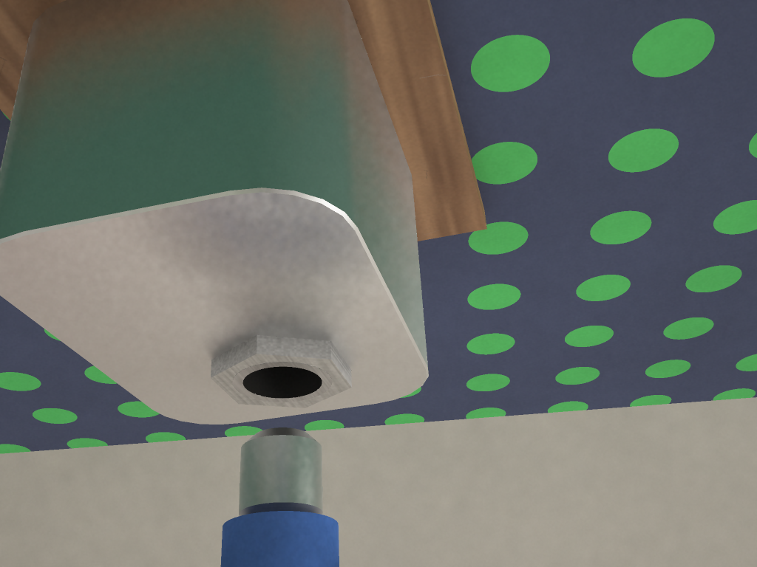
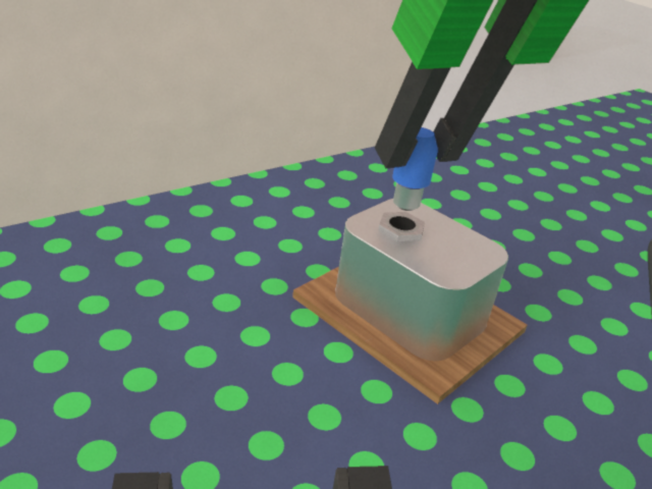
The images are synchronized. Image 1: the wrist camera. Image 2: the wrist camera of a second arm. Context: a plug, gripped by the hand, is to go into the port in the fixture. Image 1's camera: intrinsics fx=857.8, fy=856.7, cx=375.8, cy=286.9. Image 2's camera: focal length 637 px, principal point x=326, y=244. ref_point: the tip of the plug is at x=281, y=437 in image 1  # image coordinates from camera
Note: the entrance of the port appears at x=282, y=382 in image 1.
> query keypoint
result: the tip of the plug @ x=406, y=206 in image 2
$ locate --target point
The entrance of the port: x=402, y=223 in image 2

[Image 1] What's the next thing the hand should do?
It's lined up and straight, so slide it straight in.
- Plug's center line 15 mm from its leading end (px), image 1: x=280, y=533
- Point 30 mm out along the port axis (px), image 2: x=414, y=166
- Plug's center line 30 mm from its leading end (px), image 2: x=418, y=146
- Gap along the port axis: 9.3 mm
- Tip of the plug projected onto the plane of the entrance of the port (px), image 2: x=402, y=223
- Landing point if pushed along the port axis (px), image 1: x=282, y=382
